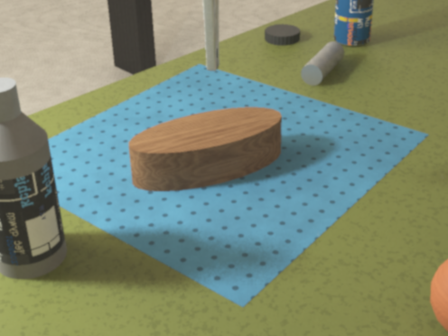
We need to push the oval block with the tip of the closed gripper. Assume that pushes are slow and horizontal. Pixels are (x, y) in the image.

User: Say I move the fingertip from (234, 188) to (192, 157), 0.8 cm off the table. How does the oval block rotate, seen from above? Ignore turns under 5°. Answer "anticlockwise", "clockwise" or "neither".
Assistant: clockwise
